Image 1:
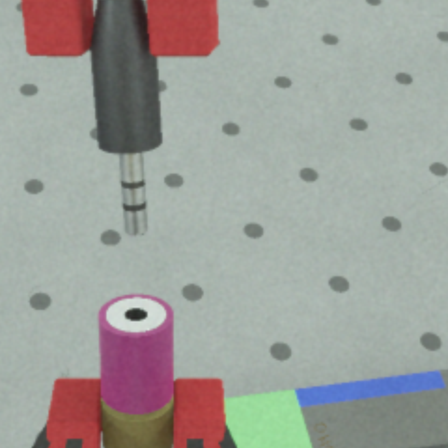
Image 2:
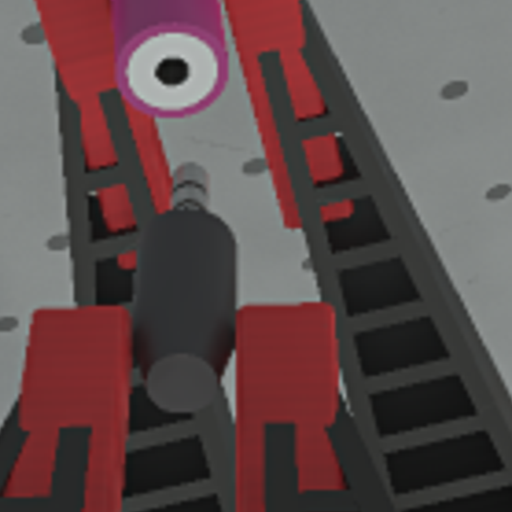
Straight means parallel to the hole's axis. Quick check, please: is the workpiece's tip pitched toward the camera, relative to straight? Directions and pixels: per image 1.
Yes
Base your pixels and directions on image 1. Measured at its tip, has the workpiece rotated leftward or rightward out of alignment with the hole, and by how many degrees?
Rightward, 3°
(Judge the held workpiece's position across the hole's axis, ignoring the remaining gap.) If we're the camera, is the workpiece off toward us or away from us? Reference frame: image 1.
toward us
